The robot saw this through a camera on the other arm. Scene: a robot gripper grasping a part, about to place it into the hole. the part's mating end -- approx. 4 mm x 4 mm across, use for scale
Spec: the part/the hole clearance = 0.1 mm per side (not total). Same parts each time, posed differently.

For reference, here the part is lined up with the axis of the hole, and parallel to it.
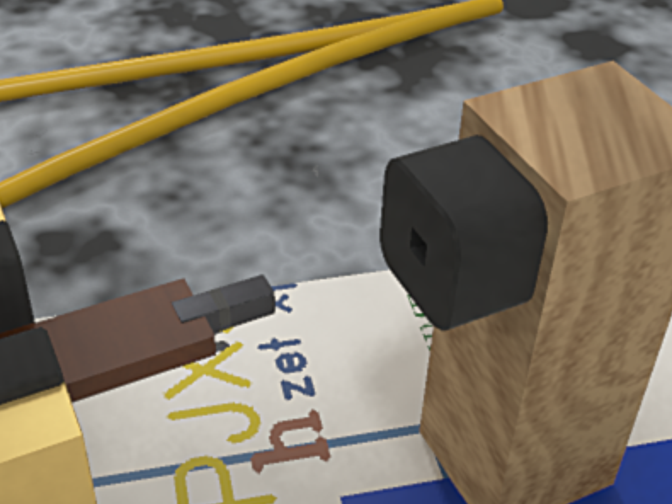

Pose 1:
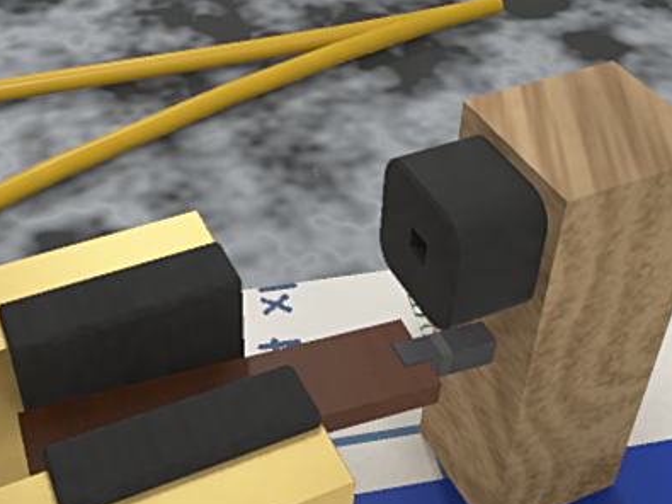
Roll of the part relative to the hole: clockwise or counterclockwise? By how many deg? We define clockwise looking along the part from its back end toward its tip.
0 degrees

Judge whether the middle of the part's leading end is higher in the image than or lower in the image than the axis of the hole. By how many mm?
lower, 14.5 mm

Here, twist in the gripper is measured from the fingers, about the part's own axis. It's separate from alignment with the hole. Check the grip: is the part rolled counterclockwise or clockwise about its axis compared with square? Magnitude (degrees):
0 degrees
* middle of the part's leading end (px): [487, 341]
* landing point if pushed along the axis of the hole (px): [489, 341]
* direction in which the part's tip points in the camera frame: [0.93, -0.18, 0.32]
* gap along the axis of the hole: 0.4 mm

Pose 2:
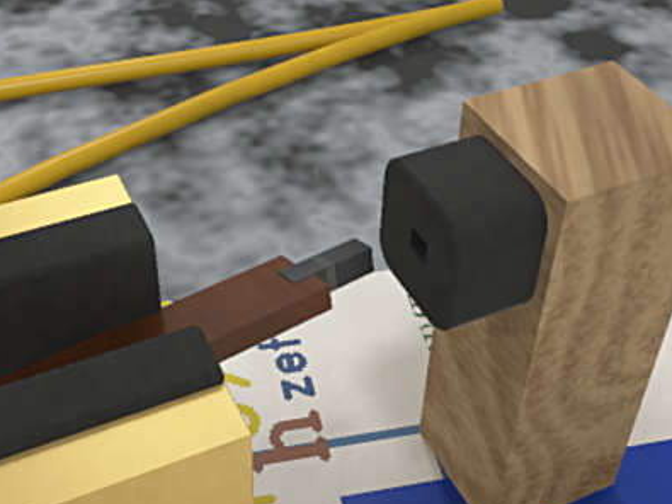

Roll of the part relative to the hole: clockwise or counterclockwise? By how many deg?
counterclockwise, 15 degrees

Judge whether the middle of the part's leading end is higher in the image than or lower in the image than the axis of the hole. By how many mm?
higher, 1.2 mm

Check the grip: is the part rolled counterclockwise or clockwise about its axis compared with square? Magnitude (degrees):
counterclockwise, 15 degrees
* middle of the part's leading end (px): [364, 254]
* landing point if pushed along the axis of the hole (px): [414, 239]
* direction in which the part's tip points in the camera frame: [0.82, -0.34, 0.46]
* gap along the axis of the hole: 7.7 mm

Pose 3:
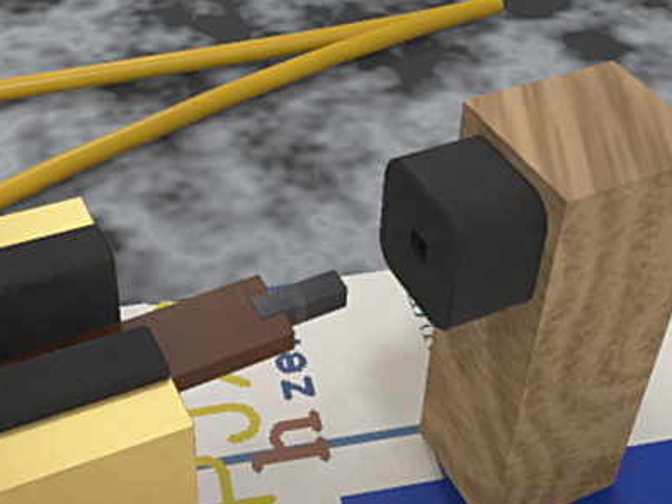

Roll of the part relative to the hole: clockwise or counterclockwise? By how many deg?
clockwise, 3 degrees

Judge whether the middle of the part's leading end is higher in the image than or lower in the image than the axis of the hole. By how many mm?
lower, 2.1 mm

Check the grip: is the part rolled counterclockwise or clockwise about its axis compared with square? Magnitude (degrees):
clockwise, 4 degrees
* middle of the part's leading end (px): [340, 287]
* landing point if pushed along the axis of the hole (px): [416, 263]
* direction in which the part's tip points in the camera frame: [0.89, -0.29, 0.35]
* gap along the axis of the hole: 11.8 mm

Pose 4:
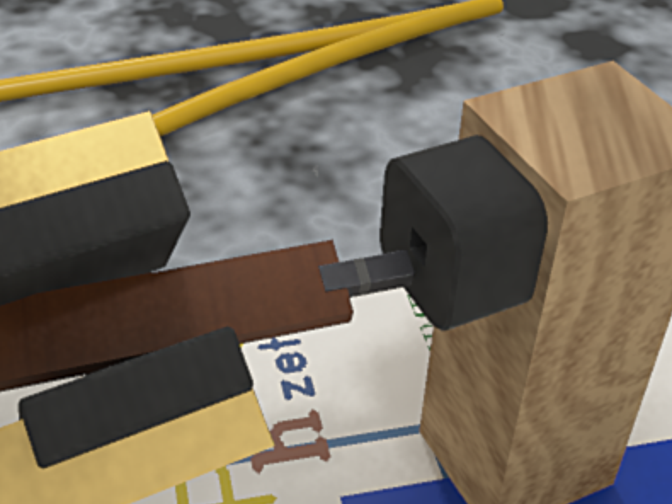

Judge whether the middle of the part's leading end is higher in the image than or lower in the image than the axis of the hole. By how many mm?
lower, 2.4 mm
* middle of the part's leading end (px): [408, 268]
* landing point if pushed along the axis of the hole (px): [417, 265]
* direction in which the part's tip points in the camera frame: [0.97, -0.17, 0.18]
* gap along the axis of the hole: 1.4 mm

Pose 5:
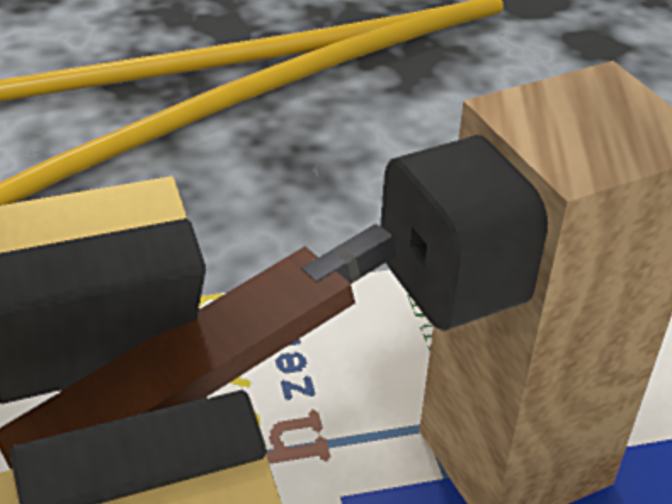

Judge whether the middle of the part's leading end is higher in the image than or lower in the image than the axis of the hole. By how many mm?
higher, 2.3 mm
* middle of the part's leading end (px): [386, 239]
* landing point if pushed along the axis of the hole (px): [408, 232]
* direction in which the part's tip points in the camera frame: [0.82, -0.47, 0.33]
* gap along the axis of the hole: 3.5 mm

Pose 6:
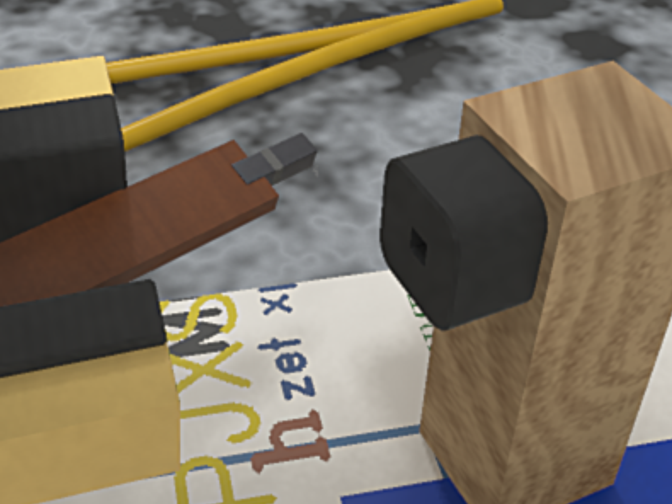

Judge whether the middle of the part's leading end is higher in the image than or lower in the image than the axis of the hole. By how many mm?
higher, 17.5 mm
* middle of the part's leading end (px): [307, 149]
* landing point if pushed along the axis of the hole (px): [352, 137]
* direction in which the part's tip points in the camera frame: [0.78, -0.39, 0.48]
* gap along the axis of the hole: 7.3 mm

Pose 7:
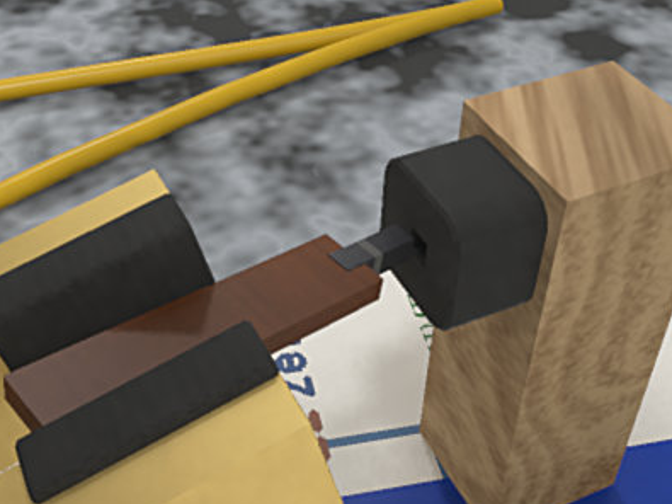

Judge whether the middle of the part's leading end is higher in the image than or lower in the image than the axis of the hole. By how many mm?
higher, 1.3 mm
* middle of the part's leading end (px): [402, 242]
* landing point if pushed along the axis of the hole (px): [412, 239]
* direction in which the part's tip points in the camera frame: [0.75, -0.30, 0.59]
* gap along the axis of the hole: 1.5 mm
